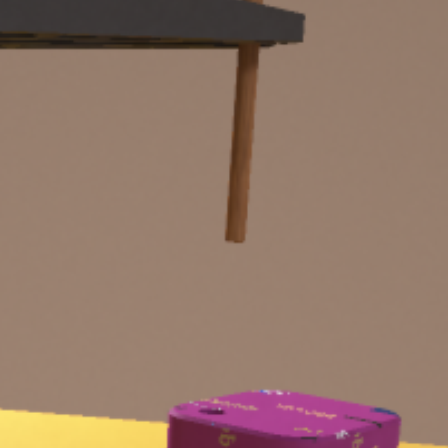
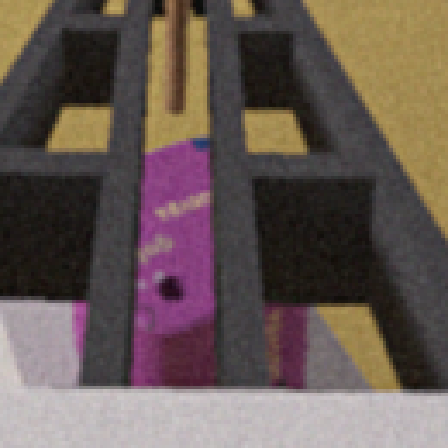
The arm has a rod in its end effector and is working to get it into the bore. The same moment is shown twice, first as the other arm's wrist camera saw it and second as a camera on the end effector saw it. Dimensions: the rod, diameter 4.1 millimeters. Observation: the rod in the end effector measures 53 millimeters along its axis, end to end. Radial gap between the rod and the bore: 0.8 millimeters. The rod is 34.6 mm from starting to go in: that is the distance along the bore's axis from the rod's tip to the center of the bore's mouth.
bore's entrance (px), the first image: [212, 411]
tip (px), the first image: [234, 241]
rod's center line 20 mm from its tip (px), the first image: [242, 137]
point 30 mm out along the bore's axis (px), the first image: [222, 264]
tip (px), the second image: [174, 108]
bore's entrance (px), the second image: [172, 288]
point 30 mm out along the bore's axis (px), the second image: [174, 141]
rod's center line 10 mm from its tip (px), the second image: [176, 58]
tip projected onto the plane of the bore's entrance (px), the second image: [172, 276]
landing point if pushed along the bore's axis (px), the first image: [223, 411]
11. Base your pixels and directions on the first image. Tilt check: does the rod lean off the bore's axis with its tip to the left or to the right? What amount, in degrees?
0.1° left
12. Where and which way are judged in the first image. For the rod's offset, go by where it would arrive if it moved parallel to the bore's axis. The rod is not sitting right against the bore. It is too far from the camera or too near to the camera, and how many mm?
Too far from the camera, by 1.2 mm.
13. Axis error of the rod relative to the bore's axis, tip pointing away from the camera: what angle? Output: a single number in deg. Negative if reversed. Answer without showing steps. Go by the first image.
0.8
